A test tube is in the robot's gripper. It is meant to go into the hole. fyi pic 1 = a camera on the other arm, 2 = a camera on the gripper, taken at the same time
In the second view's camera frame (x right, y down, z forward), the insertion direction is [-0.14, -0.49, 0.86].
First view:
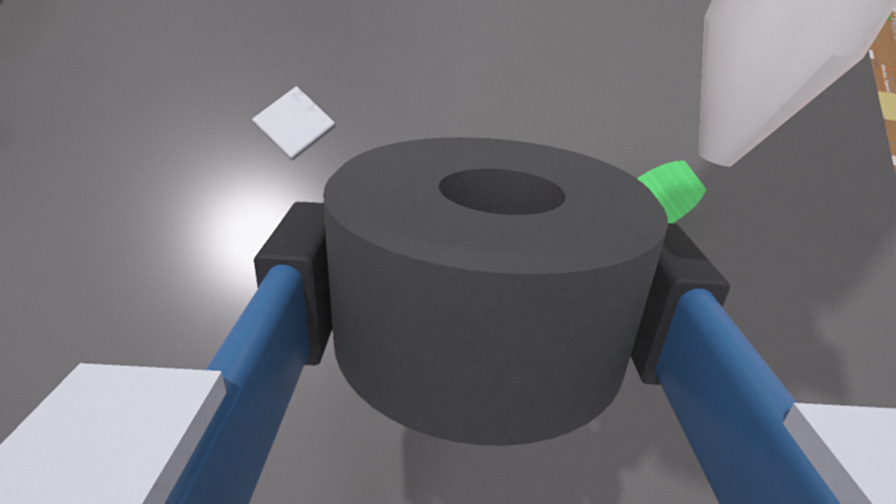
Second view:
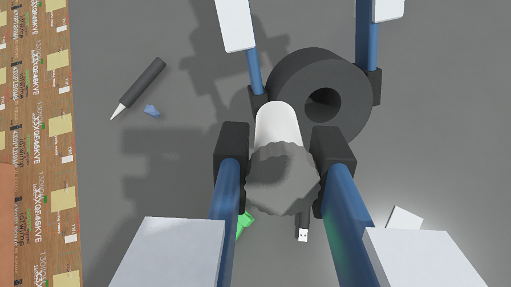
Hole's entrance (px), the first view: (501, 189)
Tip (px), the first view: (714, 159)
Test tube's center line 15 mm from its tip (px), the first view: (772, 50)
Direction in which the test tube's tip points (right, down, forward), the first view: [-0.21, 0.83, 0.51]
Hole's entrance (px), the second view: (322, 105)
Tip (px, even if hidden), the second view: (274, 106)
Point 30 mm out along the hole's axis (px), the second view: (344, 129)
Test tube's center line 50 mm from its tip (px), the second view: (279, 157)
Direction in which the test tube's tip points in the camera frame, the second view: [0.03, -0.48, 0.88]
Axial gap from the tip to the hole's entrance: 10.3 mm
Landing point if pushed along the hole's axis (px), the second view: (271, 99)
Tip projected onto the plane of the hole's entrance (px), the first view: (694, 224)
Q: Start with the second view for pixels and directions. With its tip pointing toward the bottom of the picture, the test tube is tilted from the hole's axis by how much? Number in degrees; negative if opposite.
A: 1
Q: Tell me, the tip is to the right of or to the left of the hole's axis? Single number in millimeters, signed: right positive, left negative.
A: -30.0
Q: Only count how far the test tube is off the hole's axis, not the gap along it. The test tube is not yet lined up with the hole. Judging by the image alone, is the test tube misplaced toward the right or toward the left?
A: Toward the left
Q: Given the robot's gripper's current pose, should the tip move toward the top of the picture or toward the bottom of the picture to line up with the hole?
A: Down
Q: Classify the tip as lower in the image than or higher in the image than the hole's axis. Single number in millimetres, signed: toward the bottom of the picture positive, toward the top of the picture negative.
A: -5.5
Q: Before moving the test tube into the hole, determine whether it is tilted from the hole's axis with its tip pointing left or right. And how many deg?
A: Right, 10°
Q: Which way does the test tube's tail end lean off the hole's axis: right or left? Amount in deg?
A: Left, 10°
